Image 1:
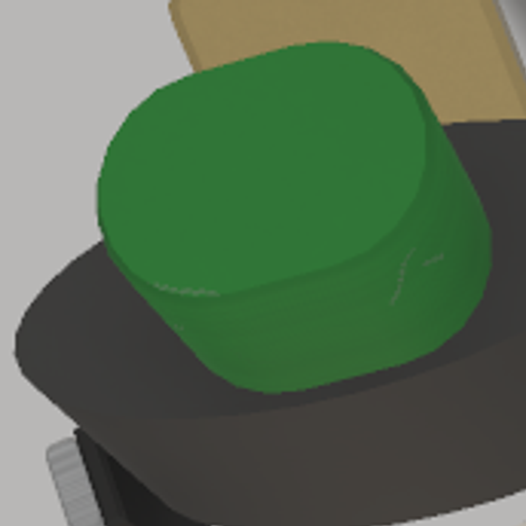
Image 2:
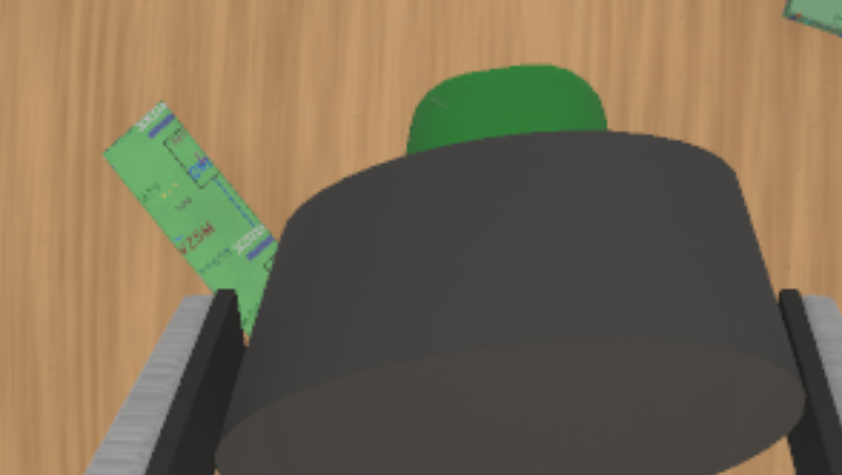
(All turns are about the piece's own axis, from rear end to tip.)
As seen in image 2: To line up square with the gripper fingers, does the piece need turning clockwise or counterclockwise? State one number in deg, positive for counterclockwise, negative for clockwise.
-8

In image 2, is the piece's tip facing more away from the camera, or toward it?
away

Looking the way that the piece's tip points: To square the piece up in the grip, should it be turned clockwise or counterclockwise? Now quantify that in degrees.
8 degrees clockwise
